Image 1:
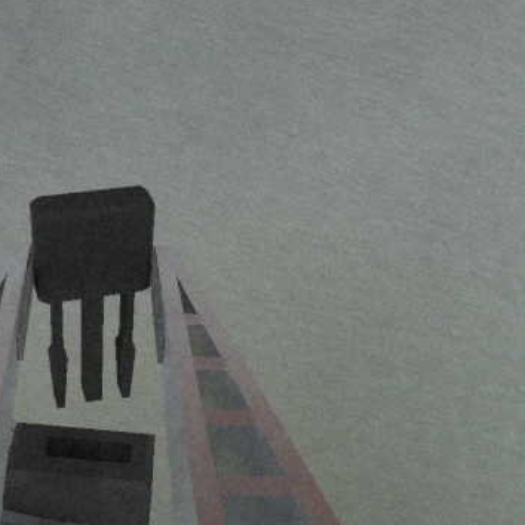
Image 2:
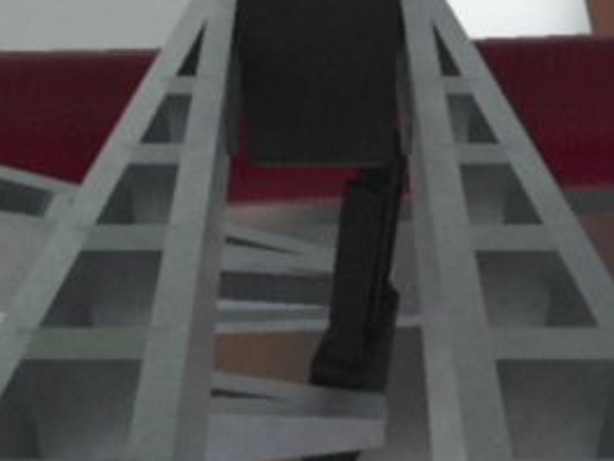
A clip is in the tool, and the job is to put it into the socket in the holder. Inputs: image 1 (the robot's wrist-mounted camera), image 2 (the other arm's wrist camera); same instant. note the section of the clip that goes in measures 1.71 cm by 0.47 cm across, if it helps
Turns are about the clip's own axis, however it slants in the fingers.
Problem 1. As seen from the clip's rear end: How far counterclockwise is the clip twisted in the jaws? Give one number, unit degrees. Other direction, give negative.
13
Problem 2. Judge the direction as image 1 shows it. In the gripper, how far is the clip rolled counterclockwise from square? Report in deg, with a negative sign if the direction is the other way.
13
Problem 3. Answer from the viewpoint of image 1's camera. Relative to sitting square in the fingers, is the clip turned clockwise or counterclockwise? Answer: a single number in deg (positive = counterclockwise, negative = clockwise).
13
